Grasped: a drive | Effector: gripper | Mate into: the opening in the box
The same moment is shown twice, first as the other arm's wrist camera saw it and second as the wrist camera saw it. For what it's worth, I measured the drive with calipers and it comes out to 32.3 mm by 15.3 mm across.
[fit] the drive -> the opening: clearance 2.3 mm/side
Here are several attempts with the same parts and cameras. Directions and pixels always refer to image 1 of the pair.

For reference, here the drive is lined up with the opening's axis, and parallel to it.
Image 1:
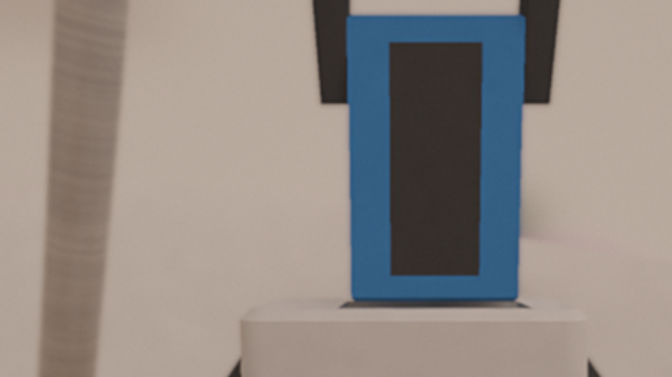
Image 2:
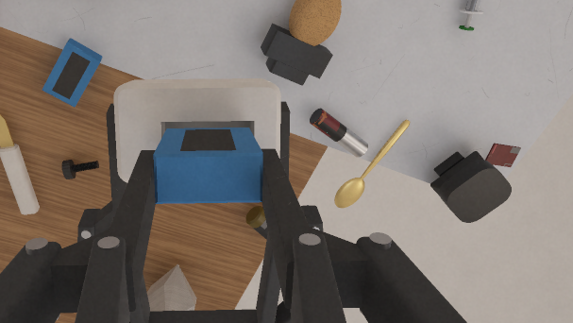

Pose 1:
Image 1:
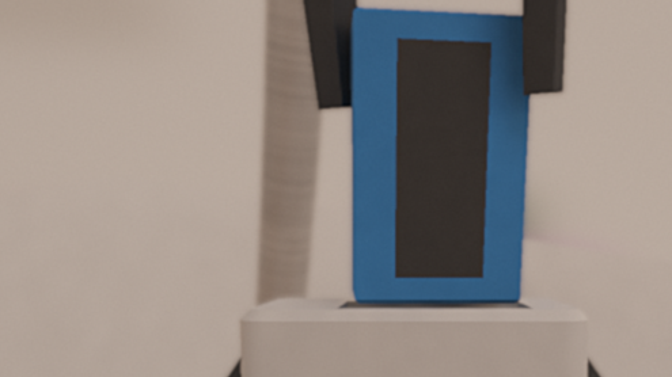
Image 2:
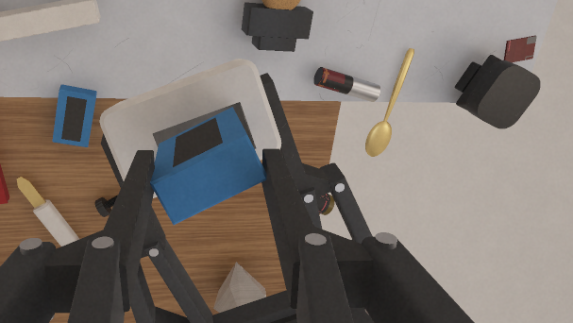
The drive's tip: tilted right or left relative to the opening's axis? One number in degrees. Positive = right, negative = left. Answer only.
-1
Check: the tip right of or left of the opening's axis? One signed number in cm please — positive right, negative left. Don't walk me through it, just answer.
0.0
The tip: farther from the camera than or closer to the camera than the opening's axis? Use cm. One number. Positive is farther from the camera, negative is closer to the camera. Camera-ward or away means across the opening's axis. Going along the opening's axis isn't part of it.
0.0
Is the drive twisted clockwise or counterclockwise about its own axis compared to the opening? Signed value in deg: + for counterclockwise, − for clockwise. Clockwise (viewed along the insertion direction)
7

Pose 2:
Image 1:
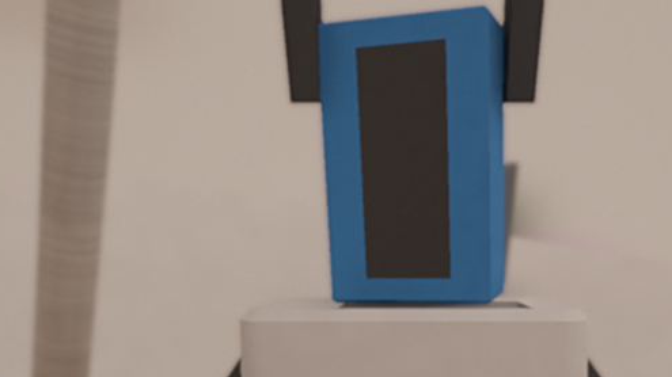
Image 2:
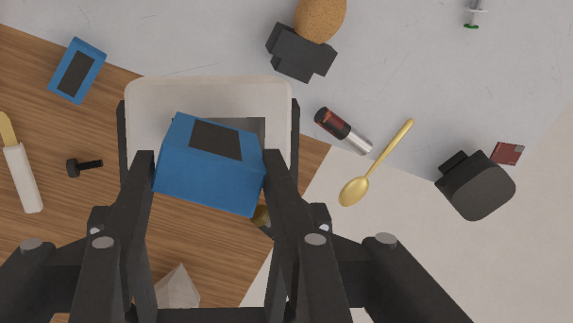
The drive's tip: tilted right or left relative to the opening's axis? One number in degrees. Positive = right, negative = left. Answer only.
2
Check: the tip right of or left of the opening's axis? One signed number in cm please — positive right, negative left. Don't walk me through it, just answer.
-0.3
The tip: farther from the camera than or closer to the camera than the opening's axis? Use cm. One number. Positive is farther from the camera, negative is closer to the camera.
0.1
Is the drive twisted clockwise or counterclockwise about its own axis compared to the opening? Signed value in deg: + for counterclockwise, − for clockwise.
-17
